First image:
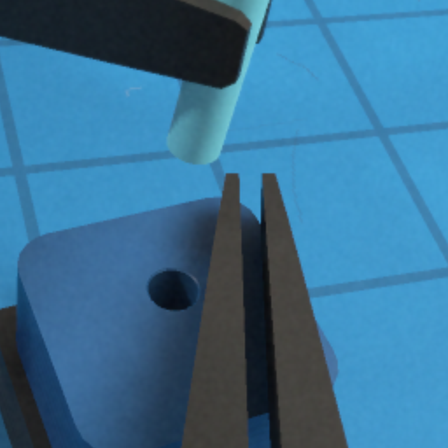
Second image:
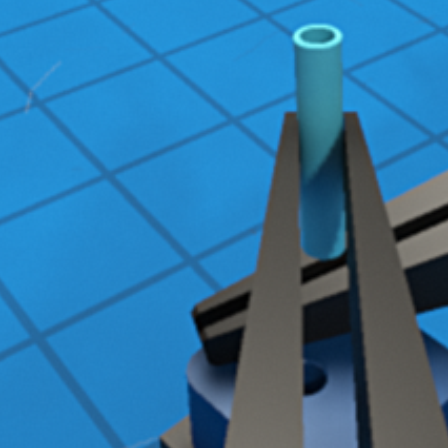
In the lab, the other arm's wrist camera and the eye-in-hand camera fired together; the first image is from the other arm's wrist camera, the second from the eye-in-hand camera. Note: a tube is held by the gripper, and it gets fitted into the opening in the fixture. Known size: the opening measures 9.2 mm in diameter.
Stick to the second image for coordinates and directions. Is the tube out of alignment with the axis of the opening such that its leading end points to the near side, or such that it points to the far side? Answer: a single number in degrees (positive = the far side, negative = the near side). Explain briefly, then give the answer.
Leading end at [323, 245]
30 mm back along its center line: [319, 115]
If it were straight, that would be at [327, 122]
The difference has a component of 7.6 px to the far side
At about 3.33 px/mm, that's 7.6 / 3.33 = 2.3 mm
Its tail end leans asin(2.3 / 30) = 4° that way, so its leading end points to the near side
Final answer: -4
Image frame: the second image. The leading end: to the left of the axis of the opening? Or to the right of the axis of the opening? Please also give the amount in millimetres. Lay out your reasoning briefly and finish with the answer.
Leading end at [323, 245], opening at [305, 377]
Gap along the axis ≈ 38.9 mm
Pushed straight in, it lands at [319, 378]
Its miss has a component of 13.9 px right
Scale that way ≈ 4.64 px/mm
Offset = 13.9 / 4.64 = 3.0 mm
Final answer: Right, 3.0 mm
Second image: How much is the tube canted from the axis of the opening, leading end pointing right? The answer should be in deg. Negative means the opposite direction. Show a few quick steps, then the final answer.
Leading end at [323, 245]
30 mm back along its center line: [319, 115]
If it were straight, that would be at [327, 122]
The difference has a component of 7.7 px left
At about 5.56 px/mm, that's 7.7 / 5.56 = 1.4 mm
Its tail end leans asin(1.4 / 30) = 3° that way, so its leading end points right
Final answer: 3
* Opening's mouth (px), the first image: [173, 289]
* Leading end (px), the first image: [193, 145]
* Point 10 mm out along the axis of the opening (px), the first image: [179, 253]
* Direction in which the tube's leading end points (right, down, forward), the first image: [-0.23, 0.71, 0.67]
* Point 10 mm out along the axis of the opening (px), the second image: [306, 346]
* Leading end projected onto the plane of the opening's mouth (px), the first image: [166, 300]
